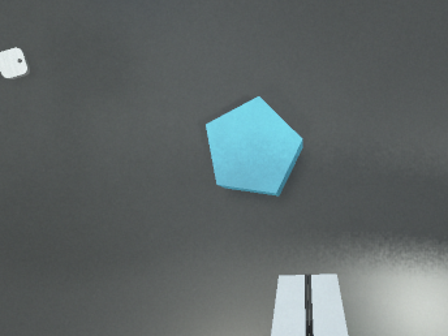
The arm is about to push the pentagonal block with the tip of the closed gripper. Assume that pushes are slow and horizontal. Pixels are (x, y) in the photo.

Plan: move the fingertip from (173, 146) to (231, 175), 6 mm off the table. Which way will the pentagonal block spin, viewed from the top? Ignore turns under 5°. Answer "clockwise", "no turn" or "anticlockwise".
anticlockwise
